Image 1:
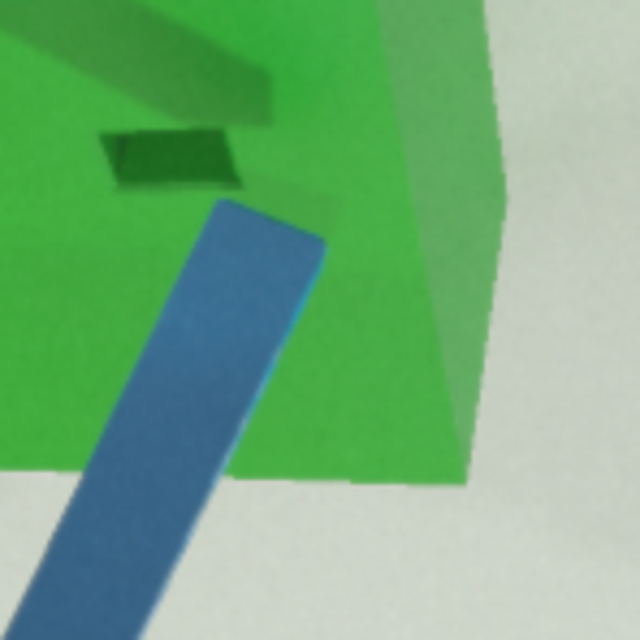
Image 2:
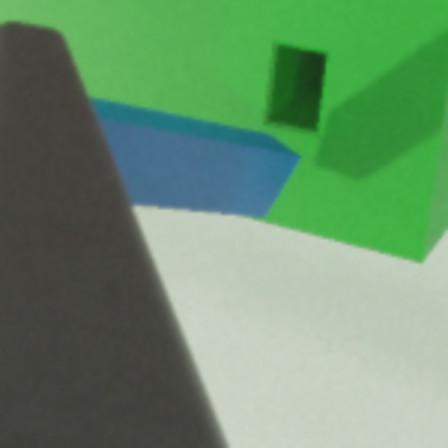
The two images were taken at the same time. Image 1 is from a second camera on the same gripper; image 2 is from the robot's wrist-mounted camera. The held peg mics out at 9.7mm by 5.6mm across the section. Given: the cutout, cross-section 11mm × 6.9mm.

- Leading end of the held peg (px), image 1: (272, 228)
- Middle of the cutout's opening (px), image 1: (166, 161)
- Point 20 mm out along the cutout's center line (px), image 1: (120, 354)
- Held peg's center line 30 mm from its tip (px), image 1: (115, 551)
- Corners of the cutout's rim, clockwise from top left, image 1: (95, 136), (220, 131), (237, 185), (115, 189)
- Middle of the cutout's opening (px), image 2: (296, 88)
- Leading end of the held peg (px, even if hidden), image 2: (268, 176)
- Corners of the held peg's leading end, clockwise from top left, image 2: (272, 140), (297, 158), (265, 211), (240, 193)
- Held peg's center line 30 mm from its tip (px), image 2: (150, 158)
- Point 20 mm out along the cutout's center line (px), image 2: (242, 123)
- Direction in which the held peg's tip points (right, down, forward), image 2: [0.62, 0.16, 0.77]
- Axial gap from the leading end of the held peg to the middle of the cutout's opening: 7.4 mm
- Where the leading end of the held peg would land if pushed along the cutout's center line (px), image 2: (287, 161)
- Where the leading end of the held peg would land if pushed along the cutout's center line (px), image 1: (287, 157)
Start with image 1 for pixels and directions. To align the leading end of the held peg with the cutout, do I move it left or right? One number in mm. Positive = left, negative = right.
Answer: 9.9
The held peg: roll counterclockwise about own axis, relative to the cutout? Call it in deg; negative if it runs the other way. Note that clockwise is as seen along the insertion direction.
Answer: -19
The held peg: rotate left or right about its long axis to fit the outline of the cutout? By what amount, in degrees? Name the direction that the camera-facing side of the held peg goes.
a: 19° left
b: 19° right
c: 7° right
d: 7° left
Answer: a
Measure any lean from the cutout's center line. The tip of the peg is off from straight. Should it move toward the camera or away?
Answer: away
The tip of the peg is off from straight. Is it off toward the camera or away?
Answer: toward
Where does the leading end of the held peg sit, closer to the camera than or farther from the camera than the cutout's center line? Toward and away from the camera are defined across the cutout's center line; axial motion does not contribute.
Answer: Closer
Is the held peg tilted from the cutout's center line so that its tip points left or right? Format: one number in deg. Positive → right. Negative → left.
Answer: 13
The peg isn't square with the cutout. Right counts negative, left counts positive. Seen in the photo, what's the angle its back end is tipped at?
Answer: 13°
